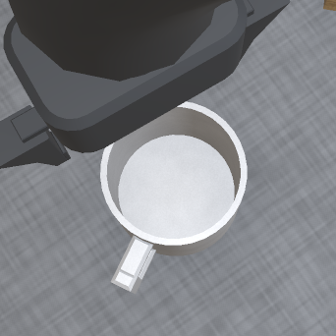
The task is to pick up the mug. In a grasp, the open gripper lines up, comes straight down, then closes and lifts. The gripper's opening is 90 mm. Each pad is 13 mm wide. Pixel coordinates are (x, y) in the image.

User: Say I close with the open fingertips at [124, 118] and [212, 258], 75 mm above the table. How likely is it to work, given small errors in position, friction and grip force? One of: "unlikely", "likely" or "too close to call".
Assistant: too close to call
